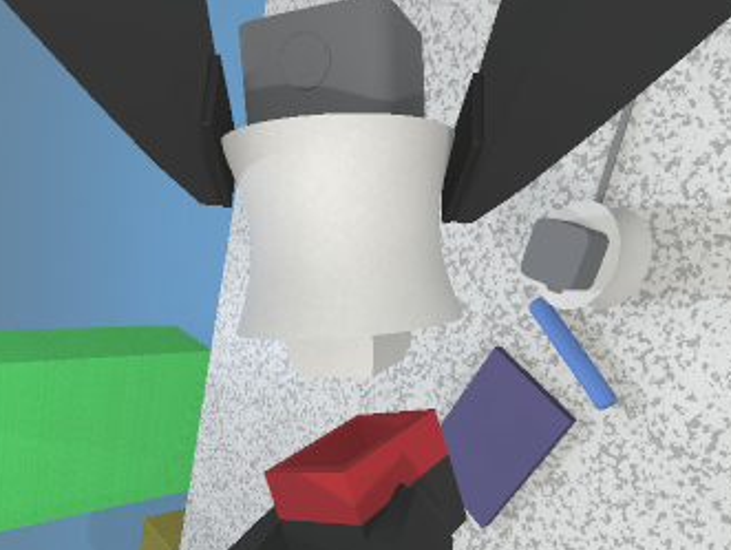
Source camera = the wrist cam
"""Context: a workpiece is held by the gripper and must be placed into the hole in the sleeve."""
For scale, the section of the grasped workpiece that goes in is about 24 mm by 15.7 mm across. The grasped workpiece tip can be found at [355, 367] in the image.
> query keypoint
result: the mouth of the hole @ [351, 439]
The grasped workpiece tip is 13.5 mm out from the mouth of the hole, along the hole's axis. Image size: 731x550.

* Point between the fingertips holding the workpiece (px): [338, 185]
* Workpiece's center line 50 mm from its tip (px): [337, 90]
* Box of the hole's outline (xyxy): [280, 413, 419, 466]
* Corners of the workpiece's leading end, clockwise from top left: [300, 377], [341, 359], [404, 358], [371, 378]
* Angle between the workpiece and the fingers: 66°
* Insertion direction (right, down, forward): [0.29, 0.95, 0.12]
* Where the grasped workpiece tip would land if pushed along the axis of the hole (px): [375, 435]
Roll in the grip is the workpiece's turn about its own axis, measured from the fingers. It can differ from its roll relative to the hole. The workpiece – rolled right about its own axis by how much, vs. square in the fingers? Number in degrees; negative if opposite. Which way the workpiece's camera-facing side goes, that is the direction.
-22
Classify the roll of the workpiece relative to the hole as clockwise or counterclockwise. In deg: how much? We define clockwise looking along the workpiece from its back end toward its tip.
Counterclockwise, 20°
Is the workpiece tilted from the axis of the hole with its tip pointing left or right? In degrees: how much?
Left, 13°
